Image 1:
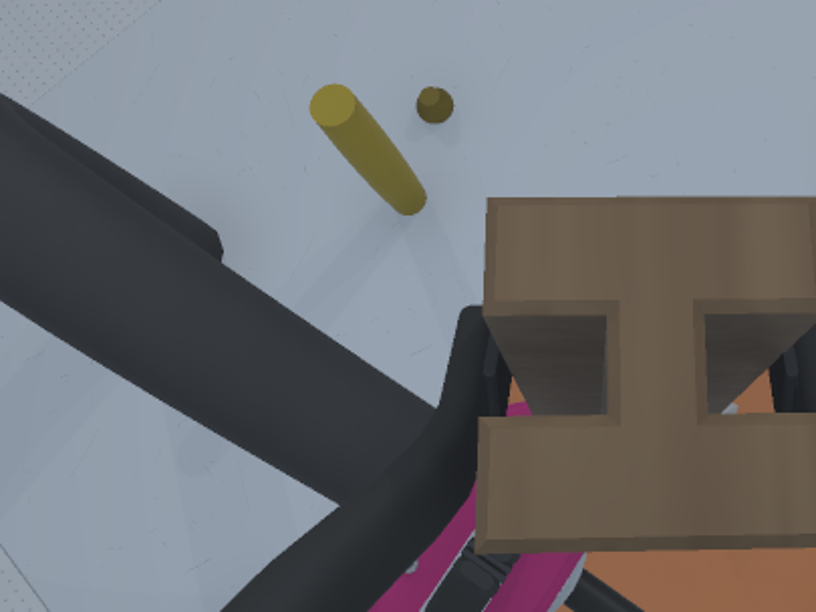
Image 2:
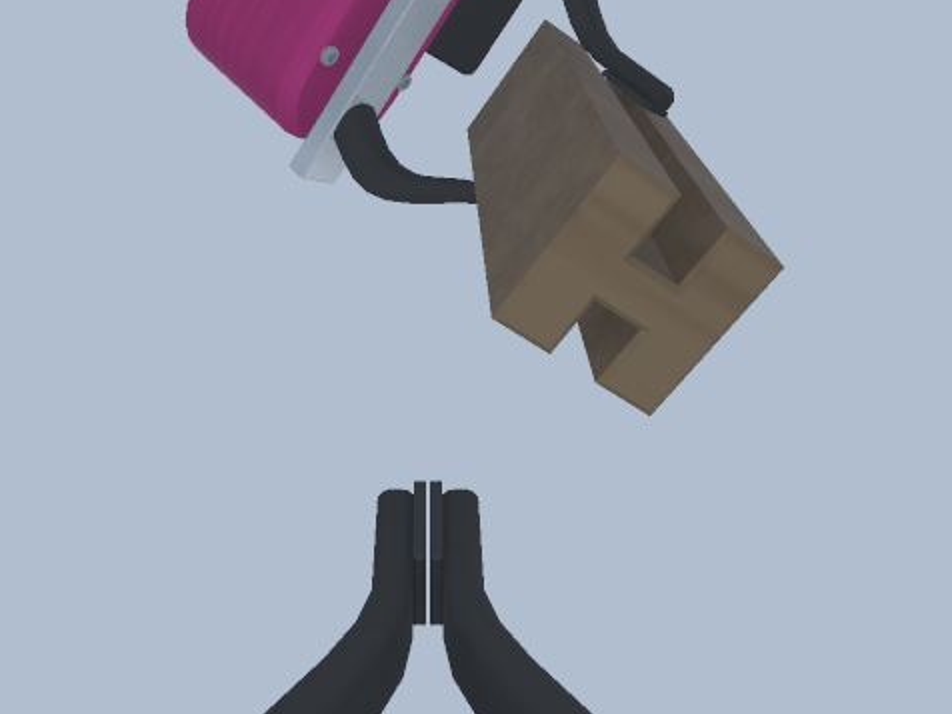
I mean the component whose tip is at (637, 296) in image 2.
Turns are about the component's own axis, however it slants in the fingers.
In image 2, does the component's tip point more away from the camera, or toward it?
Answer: toward
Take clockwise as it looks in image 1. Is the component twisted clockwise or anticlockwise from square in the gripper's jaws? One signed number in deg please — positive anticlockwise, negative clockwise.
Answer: 1
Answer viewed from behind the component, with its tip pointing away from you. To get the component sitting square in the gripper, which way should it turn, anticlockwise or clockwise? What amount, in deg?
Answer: clockwise, 1°
